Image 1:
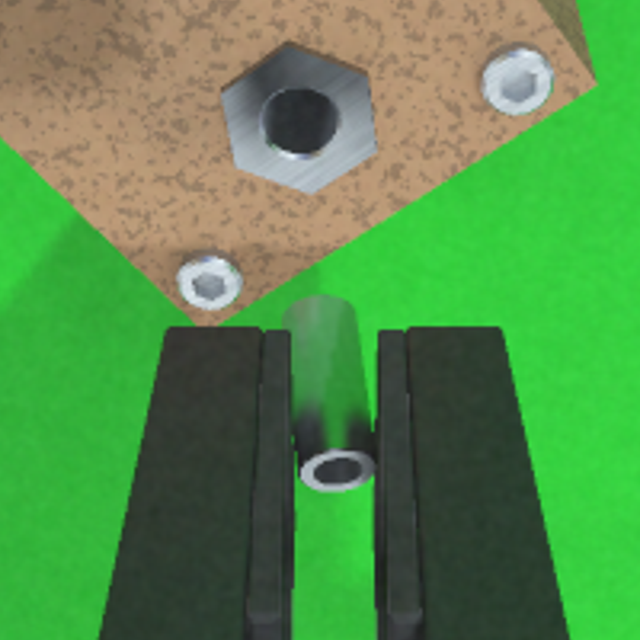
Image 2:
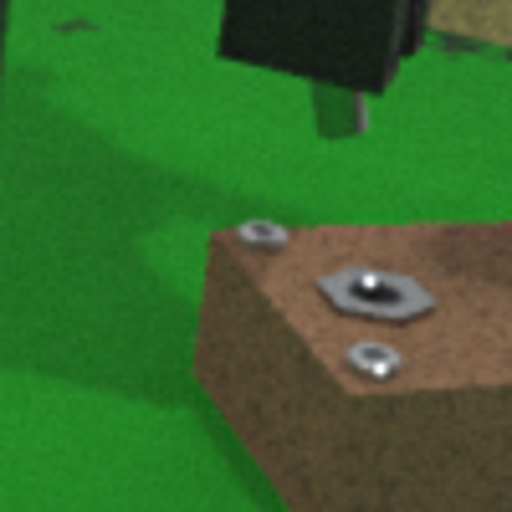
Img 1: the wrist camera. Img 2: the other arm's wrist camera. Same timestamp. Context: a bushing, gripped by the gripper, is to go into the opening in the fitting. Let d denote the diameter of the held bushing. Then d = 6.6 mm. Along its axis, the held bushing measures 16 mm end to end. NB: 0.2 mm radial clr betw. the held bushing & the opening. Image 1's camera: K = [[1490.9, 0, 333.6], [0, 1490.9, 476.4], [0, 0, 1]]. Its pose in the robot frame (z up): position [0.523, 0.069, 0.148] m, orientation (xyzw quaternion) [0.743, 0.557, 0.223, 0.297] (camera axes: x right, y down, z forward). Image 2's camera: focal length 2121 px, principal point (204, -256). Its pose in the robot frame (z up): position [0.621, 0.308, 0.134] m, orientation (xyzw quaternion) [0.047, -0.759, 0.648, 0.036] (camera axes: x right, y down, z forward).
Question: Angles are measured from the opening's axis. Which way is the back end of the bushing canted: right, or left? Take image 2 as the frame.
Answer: It's canted left.
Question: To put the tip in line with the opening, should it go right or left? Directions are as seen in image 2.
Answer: Right
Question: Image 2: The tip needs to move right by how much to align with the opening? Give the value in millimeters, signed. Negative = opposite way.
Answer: 7.1
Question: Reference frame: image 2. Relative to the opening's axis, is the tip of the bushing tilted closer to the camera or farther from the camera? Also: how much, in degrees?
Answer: 3.4° farther
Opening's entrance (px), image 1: (300, 123)
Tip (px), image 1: (318, 319)
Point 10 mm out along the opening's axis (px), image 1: (298, 181)
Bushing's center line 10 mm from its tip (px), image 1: (330, 413)
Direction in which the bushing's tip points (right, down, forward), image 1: [-0.11, -0.84, 0.53]
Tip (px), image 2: (342, 129)
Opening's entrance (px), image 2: (376, 292)
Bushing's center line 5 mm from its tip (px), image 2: (337, 93)
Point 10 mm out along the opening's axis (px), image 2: (385, 219)
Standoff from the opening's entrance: 21.3 mm
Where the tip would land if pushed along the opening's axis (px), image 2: (322, 285)
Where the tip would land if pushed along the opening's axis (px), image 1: (320, 185)
